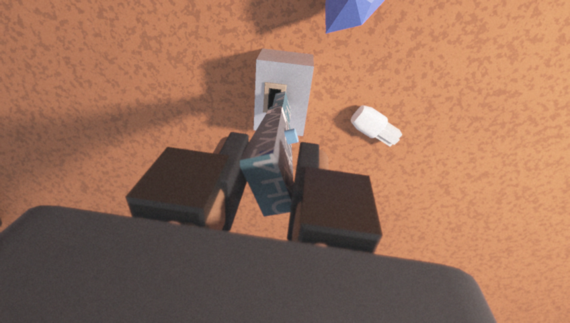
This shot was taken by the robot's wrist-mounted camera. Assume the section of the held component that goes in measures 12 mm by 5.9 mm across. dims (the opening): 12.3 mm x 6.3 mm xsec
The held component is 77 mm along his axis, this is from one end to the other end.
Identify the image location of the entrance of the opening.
[274, 99]
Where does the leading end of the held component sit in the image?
[283, 101]
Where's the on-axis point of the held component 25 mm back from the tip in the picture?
[280, 121]
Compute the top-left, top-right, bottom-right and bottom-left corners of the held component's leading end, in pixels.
[276, 93], [285, 91], [290, 109], [281, 111]
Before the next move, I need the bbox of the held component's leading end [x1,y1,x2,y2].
[276, 91, 290, 111]
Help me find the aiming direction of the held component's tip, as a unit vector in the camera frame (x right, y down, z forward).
[0.07, -0.57, 0.82]
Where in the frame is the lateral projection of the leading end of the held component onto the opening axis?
[273, 101]
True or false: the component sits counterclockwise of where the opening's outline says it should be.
True.
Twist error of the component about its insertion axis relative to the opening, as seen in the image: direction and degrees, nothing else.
counterclockwise 22°
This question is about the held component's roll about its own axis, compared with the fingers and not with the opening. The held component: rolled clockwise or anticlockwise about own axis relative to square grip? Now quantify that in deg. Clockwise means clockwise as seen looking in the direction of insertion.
anticlockwise, 22 deg
